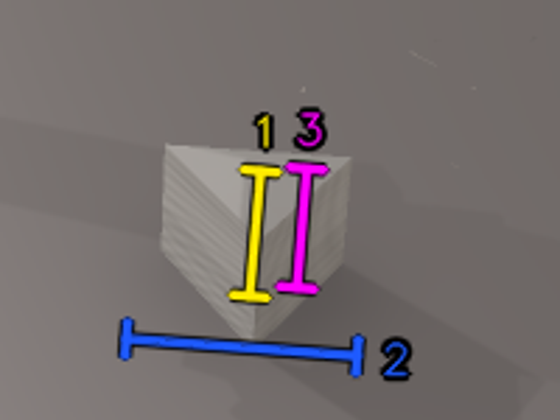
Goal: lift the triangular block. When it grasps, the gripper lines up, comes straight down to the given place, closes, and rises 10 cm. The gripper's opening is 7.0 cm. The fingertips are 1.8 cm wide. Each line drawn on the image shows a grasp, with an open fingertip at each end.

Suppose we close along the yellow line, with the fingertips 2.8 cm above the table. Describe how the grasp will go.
It's held firmly, and lifts cleanly.
